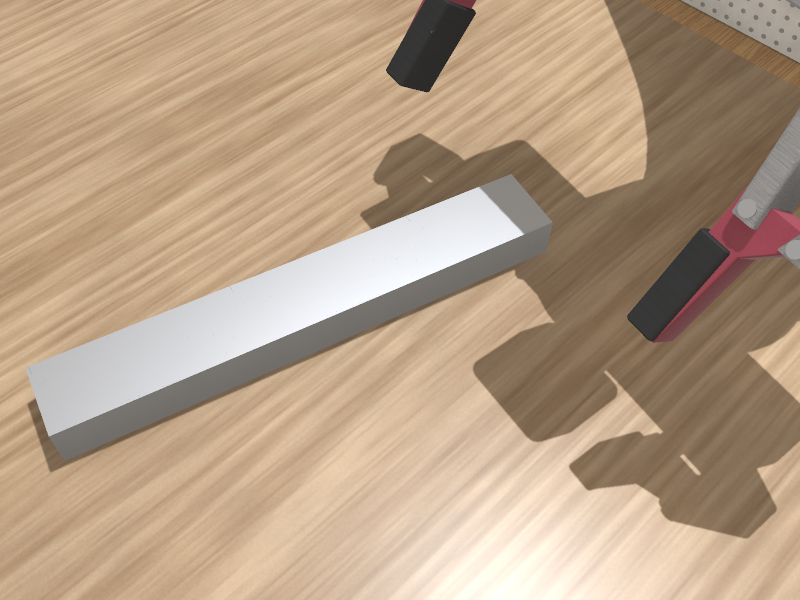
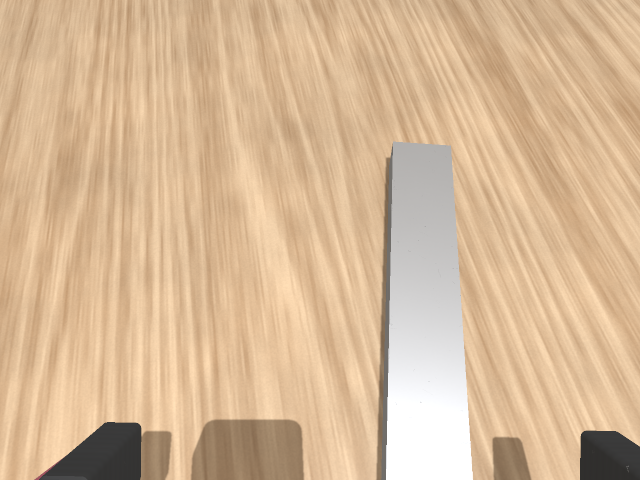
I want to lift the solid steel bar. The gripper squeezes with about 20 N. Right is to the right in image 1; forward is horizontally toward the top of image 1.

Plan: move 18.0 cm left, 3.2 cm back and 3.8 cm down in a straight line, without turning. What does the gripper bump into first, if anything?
Nothing
